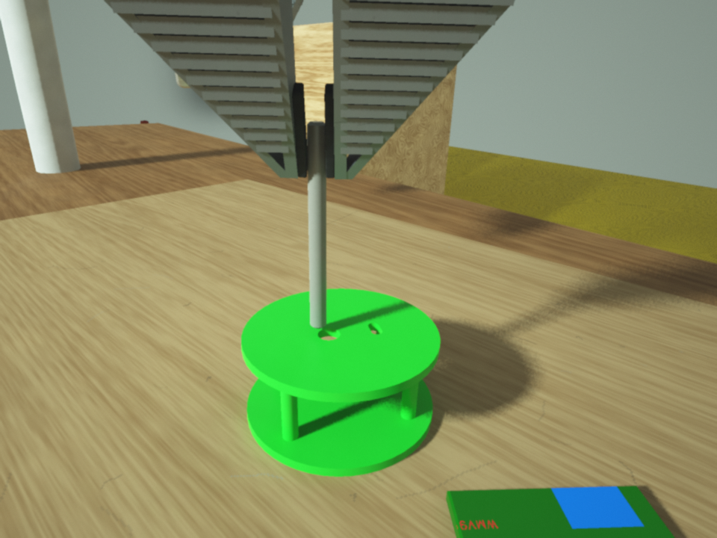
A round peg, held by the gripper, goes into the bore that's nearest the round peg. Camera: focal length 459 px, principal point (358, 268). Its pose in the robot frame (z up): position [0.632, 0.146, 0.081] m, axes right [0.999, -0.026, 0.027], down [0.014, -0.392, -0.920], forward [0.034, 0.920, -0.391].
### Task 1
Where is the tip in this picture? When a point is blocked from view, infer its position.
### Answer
(318, 325)
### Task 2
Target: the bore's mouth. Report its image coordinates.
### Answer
(328, 334)
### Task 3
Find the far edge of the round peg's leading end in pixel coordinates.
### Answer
(318, 323)
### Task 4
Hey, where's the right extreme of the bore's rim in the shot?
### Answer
(340, 334)
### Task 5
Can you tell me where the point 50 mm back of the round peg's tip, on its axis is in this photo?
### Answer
(317, 173)
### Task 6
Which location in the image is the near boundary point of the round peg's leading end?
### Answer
(318, 328)
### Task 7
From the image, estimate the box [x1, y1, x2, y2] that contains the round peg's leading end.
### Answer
[312, 323, 324, 328]
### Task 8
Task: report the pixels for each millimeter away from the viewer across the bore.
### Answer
1.6
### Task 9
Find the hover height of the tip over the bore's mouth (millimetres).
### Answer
1.9 mm
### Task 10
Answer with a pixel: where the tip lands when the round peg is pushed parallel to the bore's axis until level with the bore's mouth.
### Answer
(318, 330)
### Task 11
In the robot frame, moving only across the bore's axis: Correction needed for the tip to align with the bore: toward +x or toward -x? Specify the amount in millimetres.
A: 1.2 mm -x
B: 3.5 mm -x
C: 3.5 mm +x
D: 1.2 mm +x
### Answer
C
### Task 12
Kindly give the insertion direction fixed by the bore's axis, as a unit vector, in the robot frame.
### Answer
[0.00, 0.00, -1.00]
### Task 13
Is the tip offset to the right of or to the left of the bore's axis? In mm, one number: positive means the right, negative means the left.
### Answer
-3.4
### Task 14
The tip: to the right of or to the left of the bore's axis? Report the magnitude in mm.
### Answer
Left, 3.4 mm
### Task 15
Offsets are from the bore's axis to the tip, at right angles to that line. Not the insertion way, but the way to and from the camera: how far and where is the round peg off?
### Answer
2.2 mm too far from the camera
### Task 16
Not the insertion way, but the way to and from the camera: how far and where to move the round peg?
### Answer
2.2 mm closer to the camera
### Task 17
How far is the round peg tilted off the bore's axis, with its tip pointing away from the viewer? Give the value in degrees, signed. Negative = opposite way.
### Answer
0
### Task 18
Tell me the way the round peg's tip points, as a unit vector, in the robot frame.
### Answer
[0.00, 0.00, -1.00]
